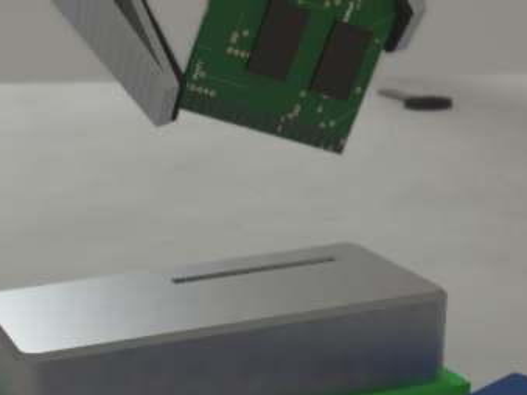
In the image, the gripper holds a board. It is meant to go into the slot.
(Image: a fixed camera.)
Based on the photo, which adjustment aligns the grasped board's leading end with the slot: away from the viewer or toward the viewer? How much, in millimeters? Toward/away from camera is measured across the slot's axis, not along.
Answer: 19.8 mm away

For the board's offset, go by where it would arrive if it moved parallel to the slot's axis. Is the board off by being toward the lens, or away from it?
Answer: Toward the lens, 19.8 mm.

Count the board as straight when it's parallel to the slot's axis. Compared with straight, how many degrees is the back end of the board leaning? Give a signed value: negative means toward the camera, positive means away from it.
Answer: +5°

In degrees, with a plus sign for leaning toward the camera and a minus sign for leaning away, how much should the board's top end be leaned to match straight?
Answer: +5°

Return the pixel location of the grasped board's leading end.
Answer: (259, 131)

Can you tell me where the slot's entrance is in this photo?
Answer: (257, 269)

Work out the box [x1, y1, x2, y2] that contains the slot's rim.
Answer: [173, 256, 338, 282]

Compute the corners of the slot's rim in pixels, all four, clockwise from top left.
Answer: (173, 280), (334, 256), (338, 259), (177, 282)

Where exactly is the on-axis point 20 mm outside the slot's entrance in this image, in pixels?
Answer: (257, 177)

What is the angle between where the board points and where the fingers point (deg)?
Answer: 55

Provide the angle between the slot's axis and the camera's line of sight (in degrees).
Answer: 73

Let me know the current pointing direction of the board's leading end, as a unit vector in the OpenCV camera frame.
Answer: [-0.30, 0.90, 0.32]

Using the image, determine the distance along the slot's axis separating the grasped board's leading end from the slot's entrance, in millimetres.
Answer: 33.5

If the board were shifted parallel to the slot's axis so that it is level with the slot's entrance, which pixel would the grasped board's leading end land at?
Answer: (258, 298)
